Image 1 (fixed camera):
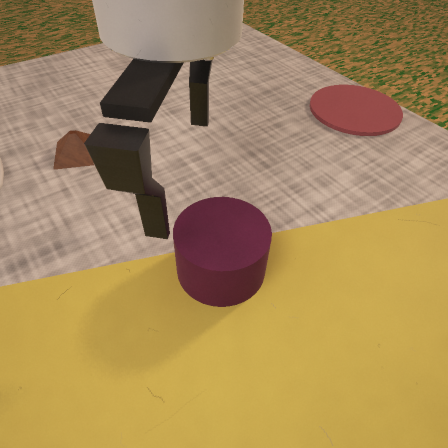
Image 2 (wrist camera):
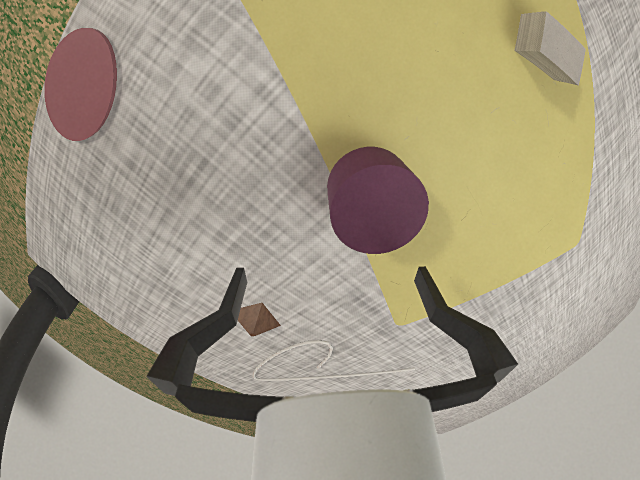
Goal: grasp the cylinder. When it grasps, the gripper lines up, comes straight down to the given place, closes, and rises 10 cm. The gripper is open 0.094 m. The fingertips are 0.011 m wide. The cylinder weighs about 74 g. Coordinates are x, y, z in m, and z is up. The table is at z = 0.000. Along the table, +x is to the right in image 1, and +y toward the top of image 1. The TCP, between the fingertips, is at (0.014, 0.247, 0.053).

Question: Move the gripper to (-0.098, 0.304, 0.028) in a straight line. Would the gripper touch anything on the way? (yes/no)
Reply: no
